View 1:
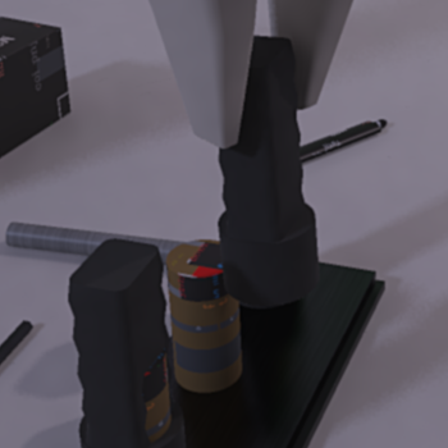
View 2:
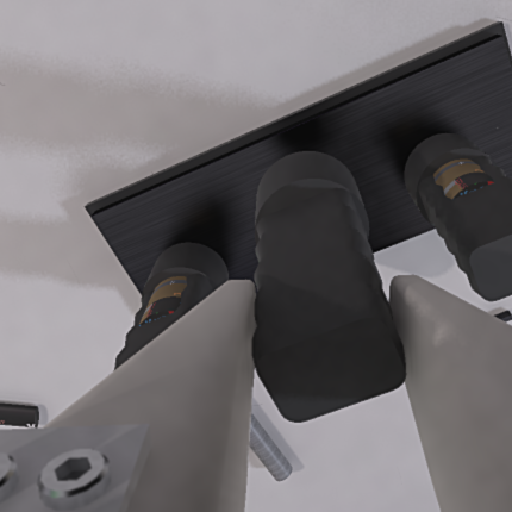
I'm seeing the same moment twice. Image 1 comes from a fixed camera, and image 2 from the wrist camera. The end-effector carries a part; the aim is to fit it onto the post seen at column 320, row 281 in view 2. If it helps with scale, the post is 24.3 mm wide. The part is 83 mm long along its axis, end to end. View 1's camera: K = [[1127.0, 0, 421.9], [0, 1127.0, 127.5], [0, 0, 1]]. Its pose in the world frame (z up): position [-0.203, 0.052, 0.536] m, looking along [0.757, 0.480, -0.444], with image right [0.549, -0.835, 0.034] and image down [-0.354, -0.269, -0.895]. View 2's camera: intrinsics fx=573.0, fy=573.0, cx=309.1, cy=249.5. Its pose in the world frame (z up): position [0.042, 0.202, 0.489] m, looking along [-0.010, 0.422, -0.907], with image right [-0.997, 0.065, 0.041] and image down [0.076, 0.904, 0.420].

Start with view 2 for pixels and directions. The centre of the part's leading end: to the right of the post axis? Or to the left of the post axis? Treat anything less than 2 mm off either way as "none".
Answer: none

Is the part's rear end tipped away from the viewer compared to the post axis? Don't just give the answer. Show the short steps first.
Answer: Leading end at [307, 199]
50 mm back along its center line: [319, 281]
If it were straight, that would be at [315, 272]
The difference has a component of 10.0 px away from the viewer
At about 3.75 px/mm, that's 10.0 / 3.75 = 2.7 mm
Its rear end leans asin(2.7 / 50) = 3° that way, so its leading end points toward the viewer
Answer: Yes

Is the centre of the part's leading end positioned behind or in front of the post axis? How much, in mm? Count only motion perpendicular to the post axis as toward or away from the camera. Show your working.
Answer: View 2: leading end at [307, 199], post at [320, 281]
View 1: leading end at [272, 279], post at [201, 257]
Let g be the gap along the axis, d the offset away from view 2's camera, and s the offset to the right in view 2
s ≈ -0.9 mm
In view 2 it looks -25.9 mm out along the axis: 0.47 g + 0.88 d = -25.9
In view 1 it looks -9.3 mm out along the axis: 0.84 g + 0.37 d - 0.4 s = -9.3
Solving: g = 1.9 mm, d = -30.5 mm
Answer: 30.5 mm in front
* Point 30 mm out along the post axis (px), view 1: [196, 182]
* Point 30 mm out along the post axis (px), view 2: [326, 329]
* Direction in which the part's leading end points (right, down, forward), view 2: [-0.06, -0.47, 0.88]
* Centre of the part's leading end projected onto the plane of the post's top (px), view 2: [307, 198]
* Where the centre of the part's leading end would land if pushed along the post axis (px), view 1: [272, 283]

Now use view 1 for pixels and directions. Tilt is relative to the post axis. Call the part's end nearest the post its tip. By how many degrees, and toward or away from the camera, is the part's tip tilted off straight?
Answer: 2 degrees, toward the camera.

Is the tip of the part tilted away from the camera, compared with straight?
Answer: No
